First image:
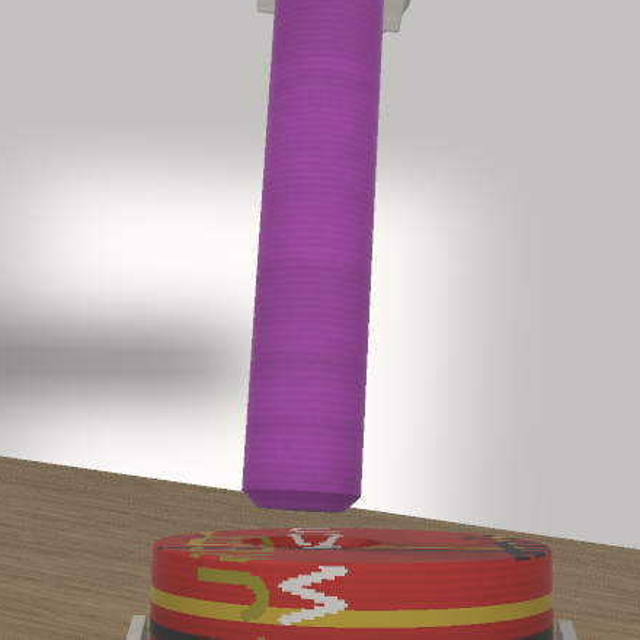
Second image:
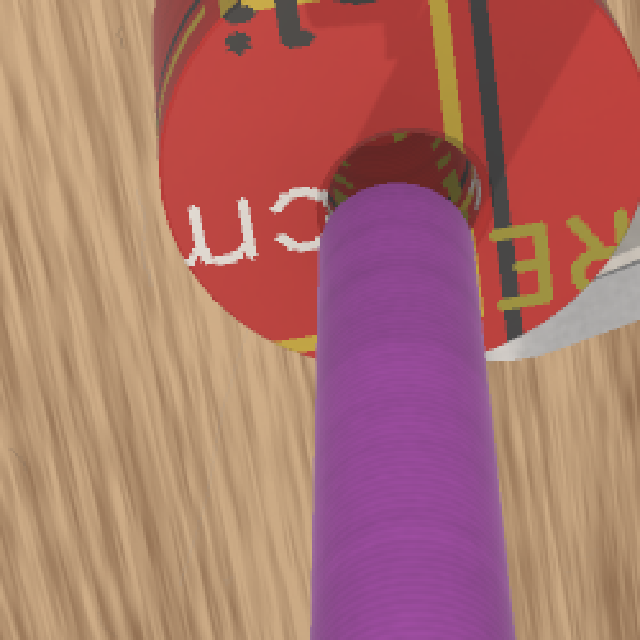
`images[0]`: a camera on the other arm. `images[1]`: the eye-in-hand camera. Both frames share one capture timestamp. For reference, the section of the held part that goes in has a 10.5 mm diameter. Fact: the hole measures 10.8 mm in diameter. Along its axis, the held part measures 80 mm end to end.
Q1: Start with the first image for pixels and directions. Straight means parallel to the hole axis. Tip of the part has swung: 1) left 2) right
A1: 1

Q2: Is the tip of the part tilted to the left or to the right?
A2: The tip is tilted to the left.

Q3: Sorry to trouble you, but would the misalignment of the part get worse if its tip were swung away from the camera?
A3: No

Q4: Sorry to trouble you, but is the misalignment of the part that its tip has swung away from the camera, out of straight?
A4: No

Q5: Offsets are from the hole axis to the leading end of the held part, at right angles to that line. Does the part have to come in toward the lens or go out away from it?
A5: in

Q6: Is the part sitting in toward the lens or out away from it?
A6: out

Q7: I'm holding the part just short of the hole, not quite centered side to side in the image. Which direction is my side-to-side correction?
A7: Rightward.
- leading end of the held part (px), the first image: (300, 509)
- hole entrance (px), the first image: (311, 542)
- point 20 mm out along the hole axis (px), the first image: (314, 310)
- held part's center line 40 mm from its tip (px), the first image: (325, 79)
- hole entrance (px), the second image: (405, 206)
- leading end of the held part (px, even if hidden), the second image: (396, 241)
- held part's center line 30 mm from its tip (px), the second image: (406, 505)
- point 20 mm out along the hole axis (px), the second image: (446, 370)
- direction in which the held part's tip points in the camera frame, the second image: [0.00, -0.39, 0.92]
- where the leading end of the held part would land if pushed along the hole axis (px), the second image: (391, 222)
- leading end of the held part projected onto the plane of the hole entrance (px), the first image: (299, 540)
